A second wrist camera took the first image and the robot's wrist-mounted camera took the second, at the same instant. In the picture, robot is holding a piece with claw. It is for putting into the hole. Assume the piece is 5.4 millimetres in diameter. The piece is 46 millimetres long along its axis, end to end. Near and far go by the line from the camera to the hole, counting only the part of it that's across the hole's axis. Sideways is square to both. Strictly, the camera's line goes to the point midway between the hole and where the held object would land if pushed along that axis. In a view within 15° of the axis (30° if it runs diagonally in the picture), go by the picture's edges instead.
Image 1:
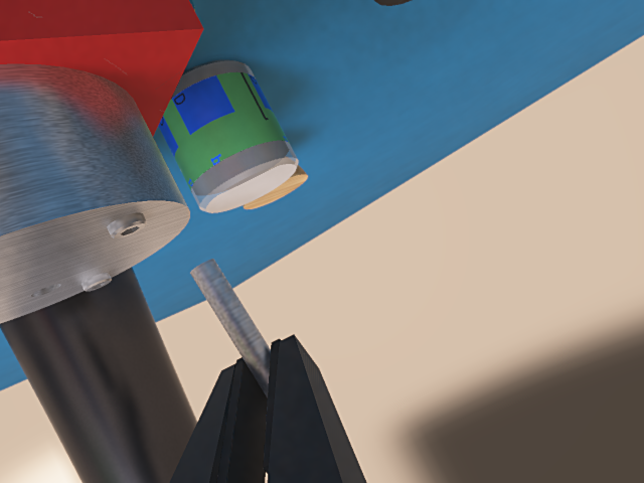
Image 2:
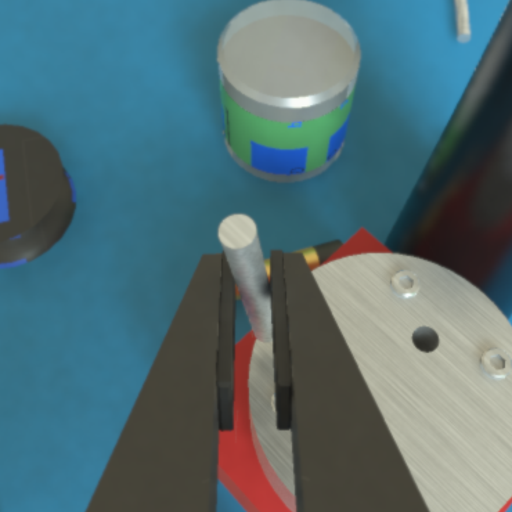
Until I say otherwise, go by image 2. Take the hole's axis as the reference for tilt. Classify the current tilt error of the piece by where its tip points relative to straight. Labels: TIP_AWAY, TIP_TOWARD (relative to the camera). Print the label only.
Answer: TIP_AWAY
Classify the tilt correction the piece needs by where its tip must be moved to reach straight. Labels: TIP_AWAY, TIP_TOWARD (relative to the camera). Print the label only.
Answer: TIP_TOWARD
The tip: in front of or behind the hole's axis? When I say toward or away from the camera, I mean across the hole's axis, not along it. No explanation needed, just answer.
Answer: In front
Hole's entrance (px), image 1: (46, 290)
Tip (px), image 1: (202, 266)
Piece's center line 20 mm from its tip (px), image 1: (255, 351)
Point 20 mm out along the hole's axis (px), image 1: (85, 373)
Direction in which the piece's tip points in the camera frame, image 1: [-0.55, -0.83, 0.11]
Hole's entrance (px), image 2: (425, 339)
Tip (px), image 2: (266, 329)
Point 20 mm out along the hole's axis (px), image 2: (447, 306)
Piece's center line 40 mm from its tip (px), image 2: (242, 248)
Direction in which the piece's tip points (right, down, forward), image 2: [0.10, 0.48, 0.87]
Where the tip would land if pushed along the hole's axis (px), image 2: (266, 347)
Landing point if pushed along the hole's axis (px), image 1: (176, 213)
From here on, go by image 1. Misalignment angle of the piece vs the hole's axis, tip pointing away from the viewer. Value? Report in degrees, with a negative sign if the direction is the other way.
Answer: +4
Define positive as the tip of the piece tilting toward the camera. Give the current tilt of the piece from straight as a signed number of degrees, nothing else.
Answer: -4
